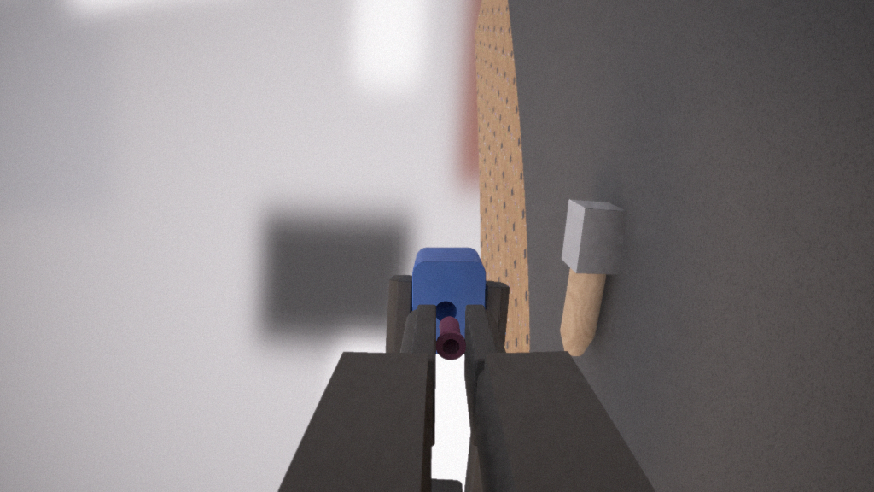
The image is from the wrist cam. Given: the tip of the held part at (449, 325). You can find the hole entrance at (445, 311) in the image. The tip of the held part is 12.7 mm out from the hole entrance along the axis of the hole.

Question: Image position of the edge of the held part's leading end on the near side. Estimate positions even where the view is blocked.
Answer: (448, 316)
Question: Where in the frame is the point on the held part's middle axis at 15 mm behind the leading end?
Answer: (450, 342)
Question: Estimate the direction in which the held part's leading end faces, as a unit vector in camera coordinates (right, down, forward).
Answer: [0.00, -0.18, 0.98]
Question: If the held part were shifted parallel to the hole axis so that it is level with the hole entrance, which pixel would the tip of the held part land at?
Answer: (448, 314)
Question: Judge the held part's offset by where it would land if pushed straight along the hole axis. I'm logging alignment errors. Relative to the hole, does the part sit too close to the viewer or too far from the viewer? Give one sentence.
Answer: It sits too far from the viewer.
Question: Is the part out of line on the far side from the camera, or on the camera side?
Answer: On the far side from the camera, 1.1 mm.
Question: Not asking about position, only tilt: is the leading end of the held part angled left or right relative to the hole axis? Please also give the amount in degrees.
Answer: 0°
